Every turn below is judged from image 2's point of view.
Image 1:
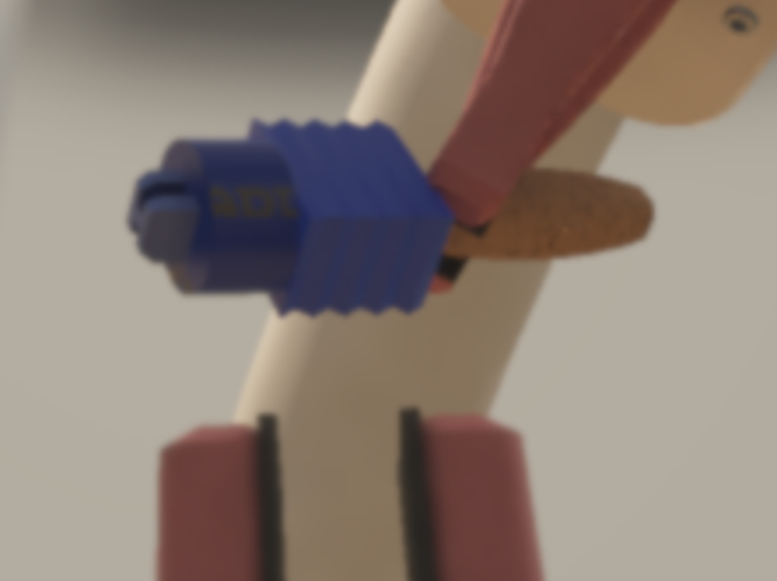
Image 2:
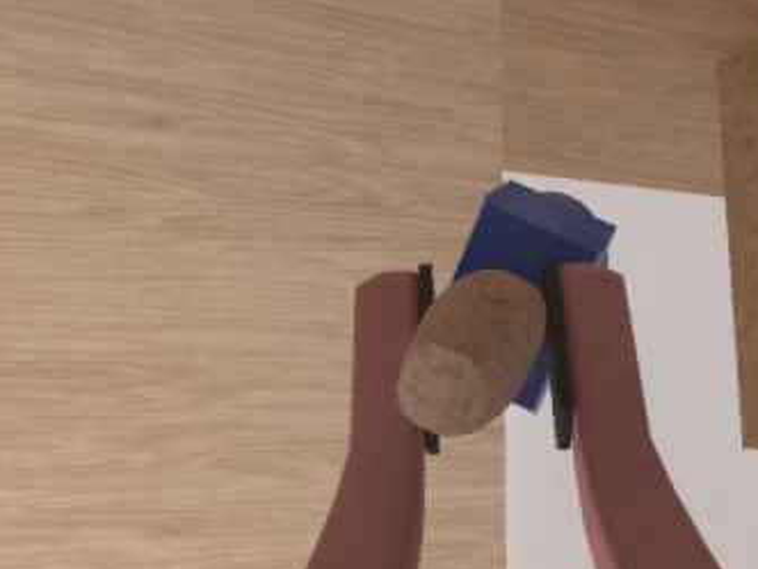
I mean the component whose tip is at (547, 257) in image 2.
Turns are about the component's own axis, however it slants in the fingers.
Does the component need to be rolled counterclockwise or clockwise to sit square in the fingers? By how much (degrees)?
counterclockwise, 26 degrees

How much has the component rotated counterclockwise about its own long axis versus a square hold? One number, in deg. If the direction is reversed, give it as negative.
-26
